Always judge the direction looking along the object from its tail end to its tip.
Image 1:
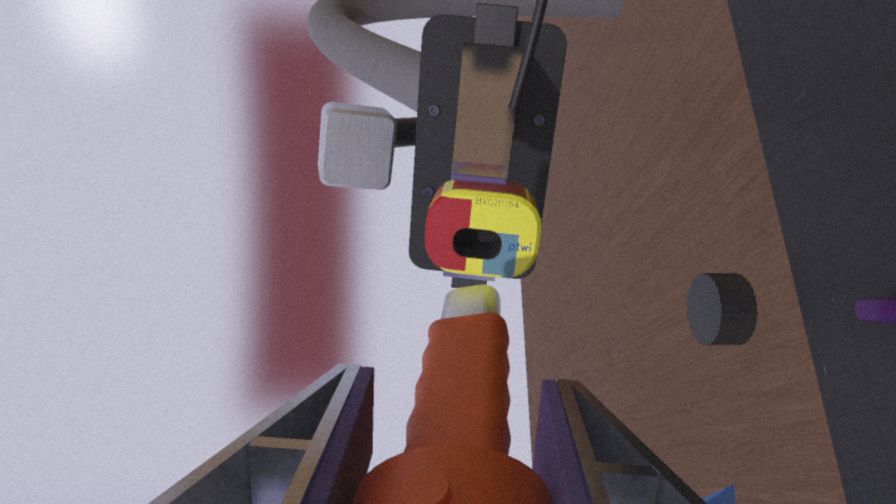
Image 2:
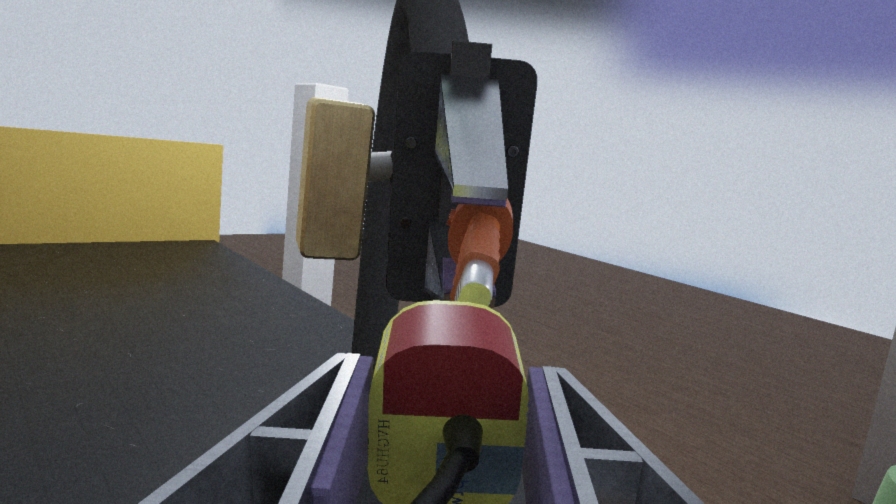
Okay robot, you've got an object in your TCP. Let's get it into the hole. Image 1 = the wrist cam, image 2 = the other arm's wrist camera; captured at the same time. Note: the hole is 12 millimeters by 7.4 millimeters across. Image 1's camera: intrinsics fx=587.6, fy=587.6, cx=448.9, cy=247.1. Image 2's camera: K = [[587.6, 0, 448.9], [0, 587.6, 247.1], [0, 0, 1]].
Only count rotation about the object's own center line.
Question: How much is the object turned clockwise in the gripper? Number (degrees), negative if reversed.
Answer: -14
